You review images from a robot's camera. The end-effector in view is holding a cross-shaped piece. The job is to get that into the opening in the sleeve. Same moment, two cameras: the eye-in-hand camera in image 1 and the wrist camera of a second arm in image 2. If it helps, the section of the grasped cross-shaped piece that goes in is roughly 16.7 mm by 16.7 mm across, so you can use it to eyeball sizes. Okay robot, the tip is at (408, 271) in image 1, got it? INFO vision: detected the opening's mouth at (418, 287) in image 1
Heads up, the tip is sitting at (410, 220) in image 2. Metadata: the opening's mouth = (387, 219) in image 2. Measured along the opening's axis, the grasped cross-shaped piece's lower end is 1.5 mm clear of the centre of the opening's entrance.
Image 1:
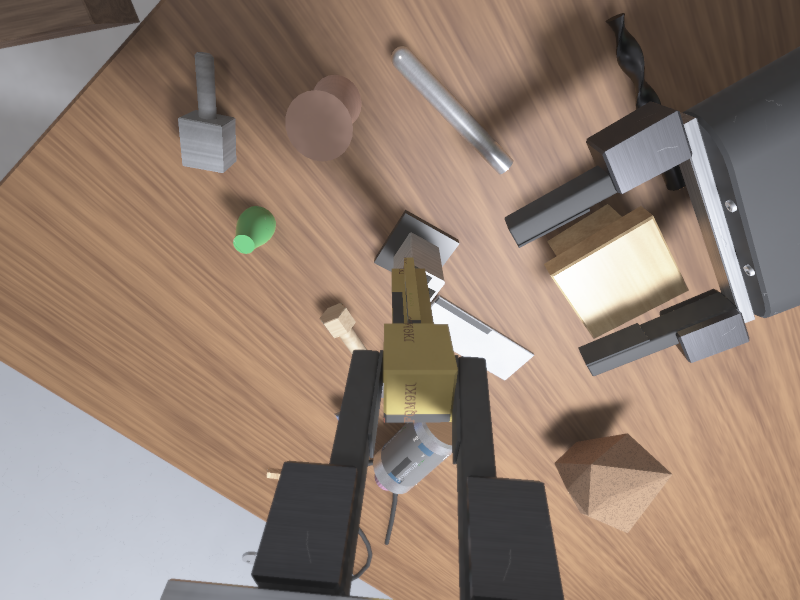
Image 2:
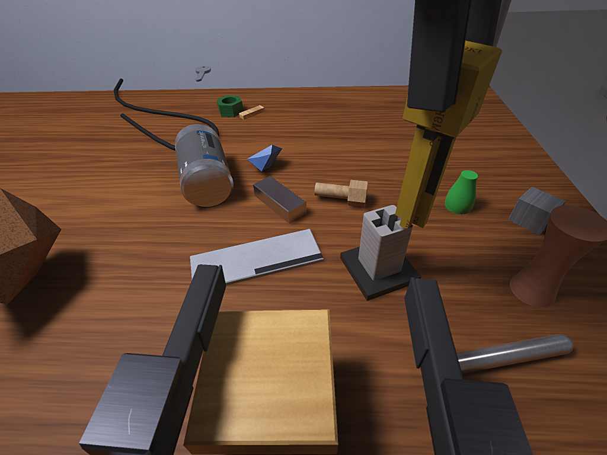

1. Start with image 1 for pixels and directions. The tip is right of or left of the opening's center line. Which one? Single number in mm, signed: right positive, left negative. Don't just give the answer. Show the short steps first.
Tip at (408, 271), opening at (418, 287)
Gap along the axis ≈ 1.5 mm
Pushed straight in, it lands at (408, 270)
Its miss has a component of 9.5 px left
Scale that way ≈ 1.96 px/mm
Offset = 9.5 / 1.96 = 4.8 mm
=> -4.8

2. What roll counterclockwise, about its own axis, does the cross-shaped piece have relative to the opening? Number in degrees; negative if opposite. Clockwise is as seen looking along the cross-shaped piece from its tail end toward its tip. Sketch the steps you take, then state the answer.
Across its tip, its midline runs from (393, 271) to (423, 271)
Matched to the opening, that would run from (395, 265) to (420, 278)
So it's rolled about 29° counterclockwise
=> 29

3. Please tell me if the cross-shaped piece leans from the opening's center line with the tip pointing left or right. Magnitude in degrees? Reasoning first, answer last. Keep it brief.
Tip at (408, 271)
50 mm back along its center line: (413, 330)
If it were straight, that would be at (410, 333)
The difference has a component of 3.3 px right
At about 2.48 px/mm, that's 3.3 / 2.48 = 1.3 mm
Its tail end leans asin(1.3 / 50) = 1° that way, so its tip points left
=> Left, 1 degree

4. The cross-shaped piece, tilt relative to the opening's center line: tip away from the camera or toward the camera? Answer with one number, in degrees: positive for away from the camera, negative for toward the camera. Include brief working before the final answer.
Tip at (408, 271)
50 mm back along its center line: (413, 330)
If it were straight, that would be at (410, 333)
The difference has a component of 3.5 px toward the camera
At about 1.96 px/mm, that's 3.5 / 1.96 = 1.8 mm
Its tail end leans asin(1.8 / 50) = 2° that way, so its tip points away from the camera
=> 2

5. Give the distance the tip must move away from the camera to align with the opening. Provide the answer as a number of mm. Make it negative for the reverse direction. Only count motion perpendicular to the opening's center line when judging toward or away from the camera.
10.9

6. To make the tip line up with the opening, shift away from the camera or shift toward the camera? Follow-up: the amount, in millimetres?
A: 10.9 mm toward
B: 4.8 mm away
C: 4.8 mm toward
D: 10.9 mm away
D
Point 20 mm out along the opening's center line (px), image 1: (420, 310)
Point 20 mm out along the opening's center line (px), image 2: (393, 191)
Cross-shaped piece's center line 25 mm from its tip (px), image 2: (420, 184)
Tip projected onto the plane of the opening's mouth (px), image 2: (409, 222)

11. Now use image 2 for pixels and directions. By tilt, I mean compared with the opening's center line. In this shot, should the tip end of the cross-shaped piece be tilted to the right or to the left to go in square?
It should be tilted to the right.
